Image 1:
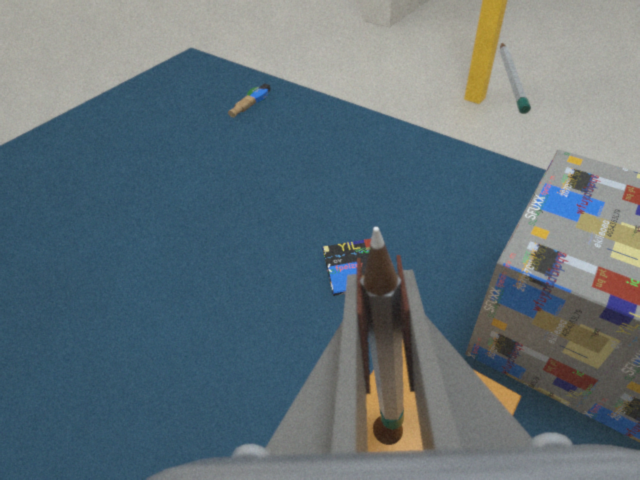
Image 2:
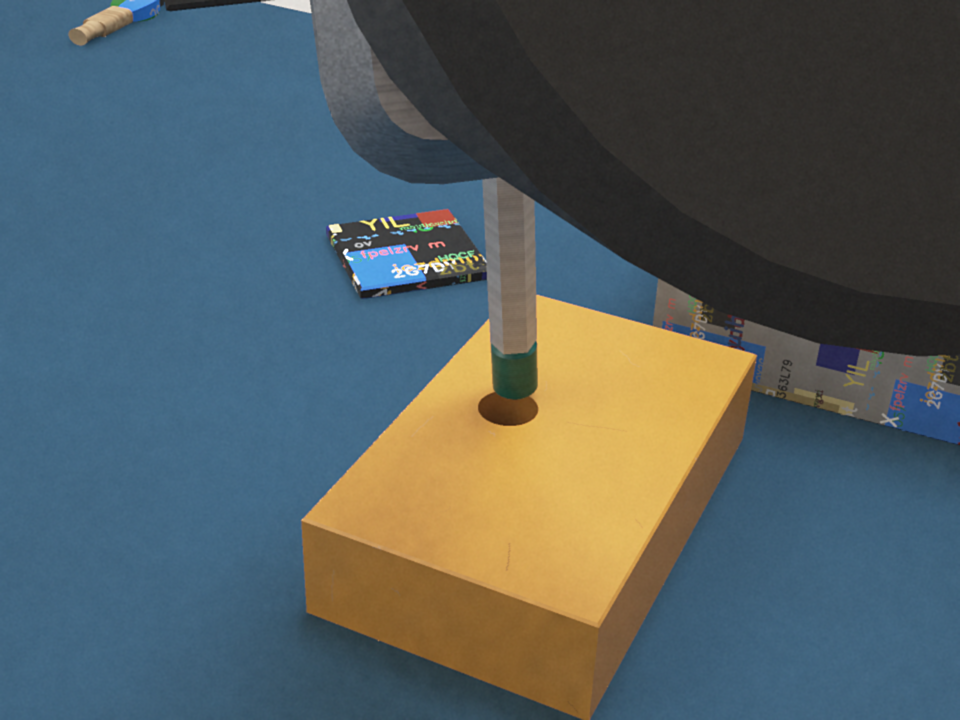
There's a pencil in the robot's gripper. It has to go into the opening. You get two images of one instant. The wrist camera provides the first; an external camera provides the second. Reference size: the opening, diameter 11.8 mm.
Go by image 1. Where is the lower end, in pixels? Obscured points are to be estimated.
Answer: (392, 418)

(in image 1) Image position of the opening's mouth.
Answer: (387, 429)

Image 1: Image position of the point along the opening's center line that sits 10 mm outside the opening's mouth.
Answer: (389, 419)

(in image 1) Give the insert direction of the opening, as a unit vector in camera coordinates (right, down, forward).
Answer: [0.05, 0.68, 0.73]

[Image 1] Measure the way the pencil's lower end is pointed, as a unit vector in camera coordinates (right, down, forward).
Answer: [0.14, 0.61, 0.78]

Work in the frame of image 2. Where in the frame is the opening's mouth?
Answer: (508, 408)

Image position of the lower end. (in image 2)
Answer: (515, 388)

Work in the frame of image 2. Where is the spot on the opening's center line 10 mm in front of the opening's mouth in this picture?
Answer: (510, 365)

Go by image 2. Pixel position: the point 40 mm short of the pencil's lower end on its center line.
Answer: (509, 216)

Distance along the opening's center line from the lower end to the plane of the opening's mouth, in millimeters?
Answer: 2.1 mm

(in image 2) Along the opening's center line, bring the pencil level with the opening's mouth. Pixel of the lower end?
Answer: (514, 396)

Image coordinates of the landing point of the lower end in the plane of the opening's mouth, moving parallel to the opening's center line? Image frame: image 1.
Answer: (392, 420)

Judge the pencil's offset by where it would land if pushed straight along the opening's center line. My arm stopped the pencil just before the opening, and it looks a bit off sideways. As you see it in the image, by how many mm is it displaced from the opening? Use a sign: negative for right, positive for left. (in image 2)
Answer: -1.2 mm

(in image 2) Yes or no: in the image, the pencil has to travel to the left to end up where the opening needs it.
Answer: Yes

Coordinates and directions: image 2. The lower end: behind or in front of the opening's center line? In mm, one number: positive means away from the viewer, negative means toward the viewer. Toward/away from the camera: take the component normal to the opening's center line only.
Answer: 3.9

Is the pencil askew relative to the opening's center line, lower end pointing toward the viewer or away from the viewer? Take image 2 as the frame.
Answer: away

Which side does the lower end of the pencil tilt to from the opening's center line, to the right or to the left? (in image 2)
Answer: right

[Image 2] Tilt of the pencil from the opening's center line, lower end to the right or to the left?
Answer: right

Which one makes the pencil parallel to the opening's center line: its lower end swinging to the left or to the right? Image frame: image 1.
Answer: left
